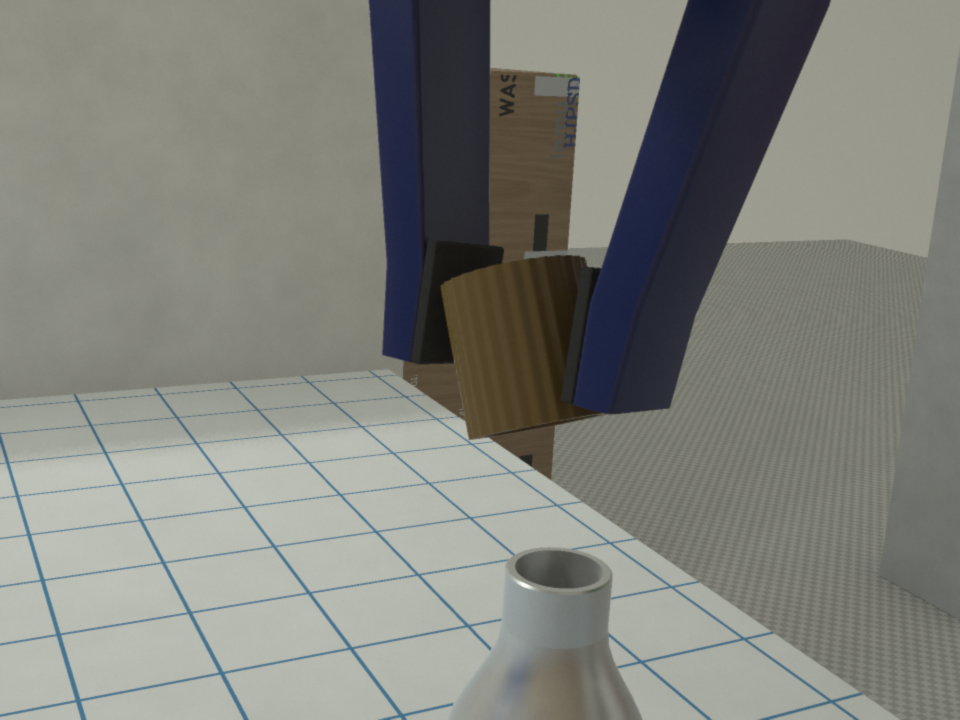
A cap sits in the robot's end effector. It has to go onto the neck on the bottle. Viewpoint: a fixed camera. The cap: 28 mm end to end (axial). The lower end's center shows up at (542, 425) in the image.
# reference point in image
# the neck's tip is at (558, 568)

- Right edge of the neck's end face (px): (612, 573)
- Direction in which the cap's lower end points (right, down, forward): [0.18, 0.98, -0.10]
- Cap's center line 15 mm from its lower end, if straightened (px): (548, 344)
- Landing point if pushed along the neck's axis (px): (532, 562)
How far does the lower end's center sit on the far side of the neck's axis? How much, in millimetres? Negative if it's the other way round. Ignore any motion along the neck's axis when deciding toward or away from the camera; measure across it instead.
1.7
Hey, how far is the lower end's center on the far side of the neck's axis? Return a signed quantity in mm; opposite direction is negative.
1.7
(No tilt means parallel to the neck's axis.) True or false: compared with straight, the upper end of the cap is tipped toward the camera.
False
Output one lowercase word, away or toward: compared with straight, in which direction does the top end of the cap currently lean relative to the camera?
away
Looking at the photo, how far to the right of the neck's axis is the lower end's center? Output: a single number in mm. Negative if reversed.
-4.8
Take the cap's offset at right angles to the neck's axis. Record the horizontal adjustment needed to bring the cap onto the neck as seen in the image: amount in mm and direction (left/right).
4.8 mm right
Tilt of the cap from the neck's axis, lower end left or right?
Right
